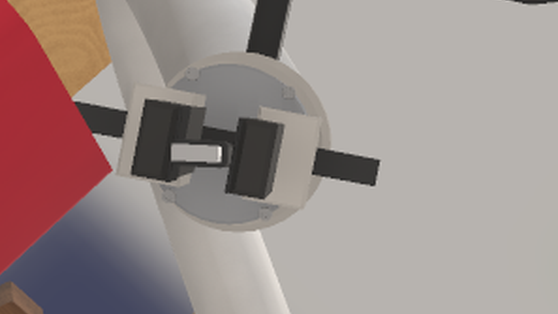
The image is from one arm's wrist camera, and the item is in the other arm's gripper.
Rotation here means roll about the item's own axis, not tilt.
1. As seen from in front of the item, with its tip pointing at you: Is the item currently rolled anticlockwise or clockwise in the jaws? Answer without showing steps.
Anticlockwise
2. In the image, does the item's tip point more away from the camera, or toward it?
Toward
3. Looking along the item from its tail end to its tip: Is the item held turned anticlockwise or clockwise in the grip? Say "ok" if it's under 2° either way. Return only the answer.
Clockwise
